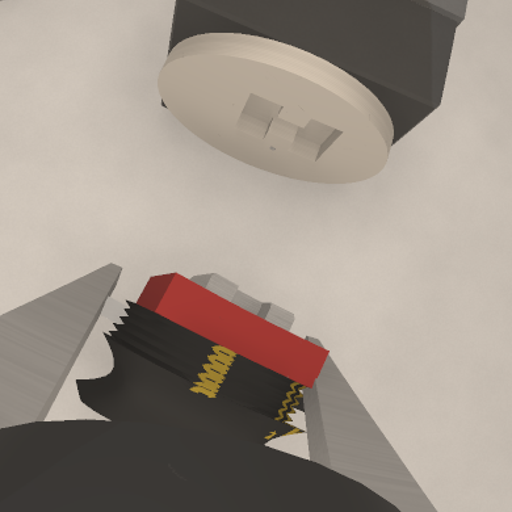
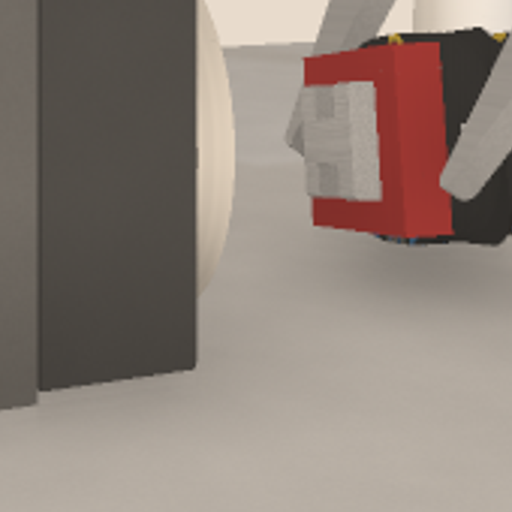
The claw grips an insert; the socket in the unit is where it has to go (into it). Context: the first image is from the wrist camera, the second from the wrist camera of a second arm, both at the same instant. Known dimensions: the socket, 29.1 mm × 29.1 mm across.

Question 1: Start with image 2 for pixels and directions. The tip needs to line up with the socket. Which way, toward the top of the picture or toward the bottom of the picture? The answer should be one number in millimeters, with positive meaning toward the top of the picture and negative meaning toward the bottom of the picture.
9.7
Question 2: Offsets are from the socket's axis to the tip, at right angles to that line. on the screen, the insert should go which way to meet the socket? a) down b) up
b
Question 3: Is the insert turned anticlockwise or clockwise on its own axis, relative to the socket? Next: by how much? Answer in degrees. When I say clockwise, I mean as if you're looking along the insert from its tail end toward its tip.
Clockwise, 9 degrees
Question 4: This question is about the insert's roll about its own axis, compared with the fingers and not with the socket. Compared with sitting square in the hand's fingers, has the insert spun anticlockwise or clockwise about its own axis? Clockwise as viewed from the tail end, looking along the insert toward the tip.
Clockwise
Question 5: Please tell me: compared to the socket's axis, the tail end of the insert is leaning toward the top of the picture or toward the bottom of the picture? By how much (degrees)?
Down, 1 degree
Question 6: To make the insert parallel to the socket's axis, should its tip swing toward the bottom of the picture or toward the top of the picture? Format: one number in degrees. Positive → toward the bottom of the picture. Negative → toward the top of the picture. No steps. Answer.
1
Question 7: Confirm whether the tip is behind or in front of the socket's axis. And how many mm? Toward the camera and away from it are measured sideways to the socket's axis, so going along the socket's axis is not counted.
Behind, 7.9 mm
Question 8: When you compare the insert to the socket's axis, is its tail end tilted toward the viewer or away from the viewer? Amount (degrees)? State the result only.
Toward, 6 degrees
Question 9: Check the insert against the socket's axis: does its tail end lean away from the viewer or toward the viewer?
Toward
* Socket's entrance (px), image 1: [285, 130]
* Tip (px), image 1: [241, 294]
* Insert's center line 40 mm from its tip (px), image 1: [181, 412]
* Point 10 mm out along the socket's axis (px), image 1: [274, 158]
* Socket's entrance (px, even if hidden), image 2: [142, 110]
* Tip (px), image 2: [326, 141]
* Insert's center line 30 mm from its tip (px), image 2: [437, 136]
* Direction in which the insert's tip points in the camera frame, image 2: [-0.95, 0.00, -0.30]
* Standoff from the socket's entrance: 50.7 mm
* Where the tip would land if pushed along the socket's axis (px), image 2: [130, 155]
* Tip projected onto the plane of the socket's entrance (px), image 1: [294, 148]
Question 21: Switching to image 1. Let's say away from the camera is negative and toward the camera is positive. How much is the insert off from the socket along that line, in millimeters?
-11.5 mm
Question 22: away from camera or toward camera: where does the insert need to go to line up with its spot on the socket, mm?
toward camera, 11.5 mm
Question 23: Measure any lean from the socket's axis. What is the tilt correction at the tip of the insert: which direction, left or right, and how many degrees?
Left, 6°
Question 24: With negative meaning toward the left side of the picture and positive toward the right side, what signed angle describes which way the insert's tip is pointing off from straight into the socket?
+6°
